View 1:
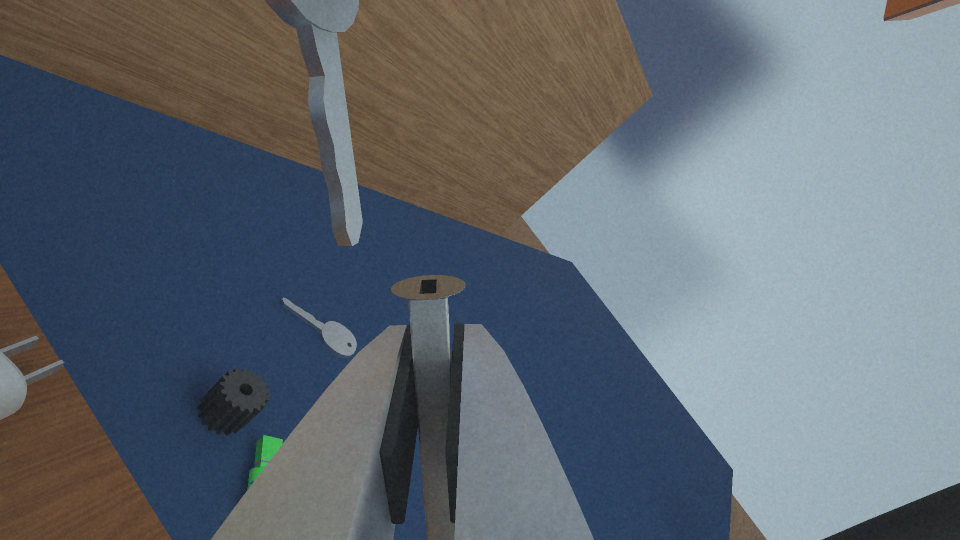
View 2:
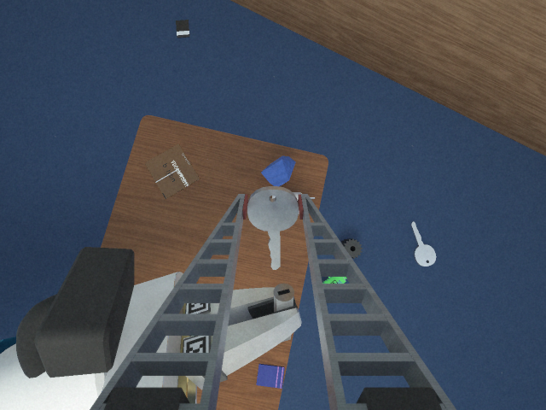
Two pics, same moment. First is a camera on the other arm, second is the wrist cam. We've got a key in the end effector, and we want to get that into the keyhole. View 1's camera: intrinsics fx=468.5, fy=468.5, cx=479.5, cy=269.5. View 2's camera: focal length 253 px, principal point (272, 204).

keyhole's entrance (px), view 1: (428, 286)
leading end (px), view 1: (348, 244)
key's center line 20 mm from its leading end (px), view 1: (330, 119)
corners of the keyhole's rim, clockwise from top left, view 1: (421, 280), (436, 279), (436, 293), (419, 294)
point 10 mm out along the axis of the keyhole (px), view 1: (425, 232)
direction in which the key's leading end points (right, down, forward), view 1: [0.06, 0.95, 0.30]
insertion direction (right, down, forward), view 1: [0.03, 0.96, 0.29]
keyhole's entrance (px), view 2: (283, 292)
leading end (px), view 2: (274, 268)
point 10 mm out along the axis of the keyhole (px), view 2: (284, 282)
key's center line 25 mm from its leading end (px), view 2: (273, 239)
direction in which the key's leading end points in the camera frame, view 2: [0.02, 0.83, 0.55]
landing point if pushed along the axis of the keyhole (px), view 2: (274, 277)
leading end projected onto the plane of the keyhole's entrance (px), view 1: (354, 294)

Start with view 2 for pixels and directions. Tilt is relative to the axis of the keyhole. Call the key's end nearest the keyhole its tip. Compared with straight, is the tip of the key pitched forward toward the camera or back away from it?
The tip is pitched forward toward the camera.

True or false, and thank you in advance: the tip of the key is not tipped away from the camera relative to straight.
True

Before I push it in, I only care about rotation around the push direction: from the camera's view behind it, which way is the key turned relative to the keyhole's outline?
Clockwise

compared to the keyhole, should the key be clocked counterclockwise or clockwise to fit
counterclockwise

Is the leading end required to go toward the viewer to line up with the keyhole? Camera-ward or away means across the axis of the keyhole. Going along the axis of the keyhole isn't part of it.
yes

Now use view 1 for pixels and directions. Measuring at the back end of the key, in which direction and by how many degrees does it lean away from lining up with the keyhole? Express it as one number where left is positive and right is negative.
+2°

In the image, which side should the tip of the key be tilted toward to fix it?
Left

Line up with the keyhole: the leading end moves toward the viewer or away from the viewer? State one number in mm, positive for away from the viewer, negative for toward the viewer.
1
